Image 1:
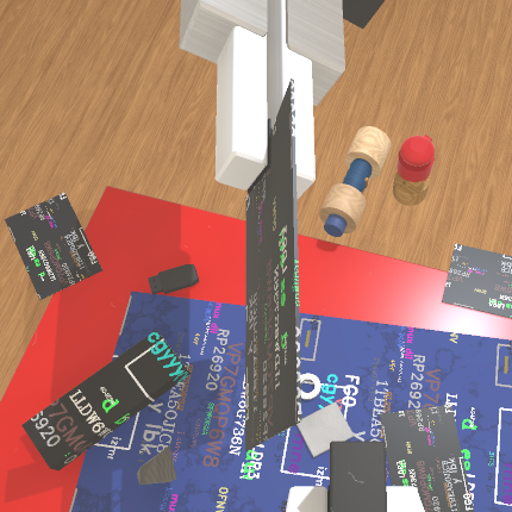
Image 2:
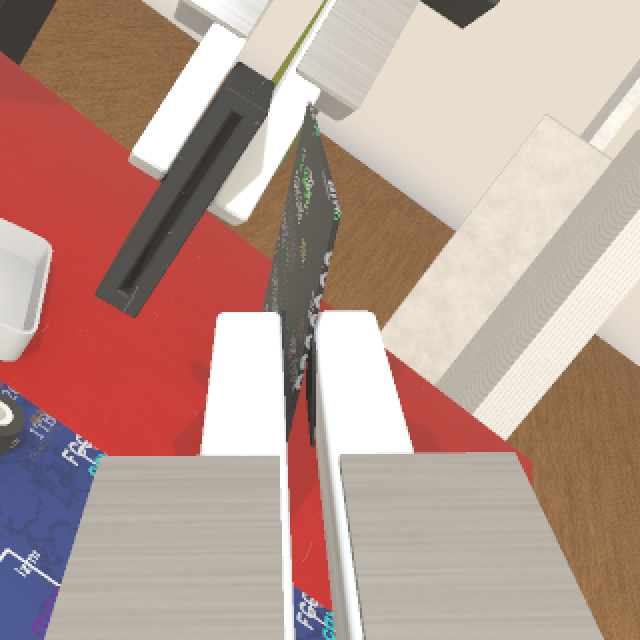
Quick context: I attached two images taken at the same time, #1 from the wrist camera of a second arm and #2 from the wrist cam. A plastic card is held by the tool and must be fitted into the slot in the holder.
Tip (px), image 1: [268, 439]
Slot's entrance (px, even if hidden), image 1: [352, 460]
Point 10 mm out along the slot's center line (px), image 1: [352, 426]
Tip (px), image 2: [286, 206]
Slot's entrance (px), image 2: [178, 206]
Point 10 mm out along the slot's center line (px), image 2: [172, 220]
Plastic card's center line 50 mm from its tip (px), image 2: [292, 285]
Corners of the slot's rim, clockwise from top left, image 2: [232, 112], [241, 118], [127, 295], [118, 290]
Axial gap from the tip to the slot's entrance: 3.3 mm
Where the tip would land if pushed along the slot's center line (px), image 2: [286, 201]
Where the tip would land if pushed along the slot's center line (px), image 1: [267, 452]
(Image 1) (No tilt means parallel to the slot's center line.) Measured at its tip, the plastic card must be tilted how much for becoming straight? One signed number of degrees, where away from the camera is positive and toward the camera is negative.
-3°
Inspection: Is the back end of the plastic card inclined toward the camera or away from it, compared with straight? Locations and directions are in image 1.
The back end is inclined 3° toward the camera.
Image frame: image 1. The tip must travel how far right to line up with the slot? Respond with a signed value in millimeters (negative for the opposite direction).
22.6
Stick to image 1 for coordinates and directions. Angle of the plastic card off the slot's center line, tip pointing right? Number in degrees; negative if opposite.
2
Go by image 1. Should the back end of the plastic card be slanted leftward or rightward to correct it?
It should be slanted rightward.
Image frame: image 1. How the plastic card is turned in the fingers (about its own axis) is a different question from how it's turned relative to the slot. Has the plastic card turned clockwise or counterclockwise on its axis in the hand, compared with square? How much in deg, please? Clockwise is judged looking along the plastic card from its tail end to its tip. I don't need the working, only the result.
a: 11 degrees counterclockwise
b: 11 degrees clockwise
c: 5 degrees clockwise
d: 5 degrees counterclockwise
b
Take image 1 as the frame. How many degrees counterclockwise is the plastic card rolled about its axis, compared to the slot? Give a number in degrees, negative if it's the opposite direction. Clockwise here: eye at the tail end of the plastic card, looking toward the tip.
21
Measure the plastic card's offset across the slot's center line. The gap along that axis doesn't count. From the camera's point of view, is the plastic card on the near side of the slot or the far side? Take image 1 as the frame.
The near side.
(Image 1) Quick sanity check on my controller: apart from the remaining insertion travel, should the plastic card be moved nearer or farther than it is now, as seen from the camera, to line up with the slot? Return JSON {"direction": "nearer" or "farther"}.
{"direction": "farther"}
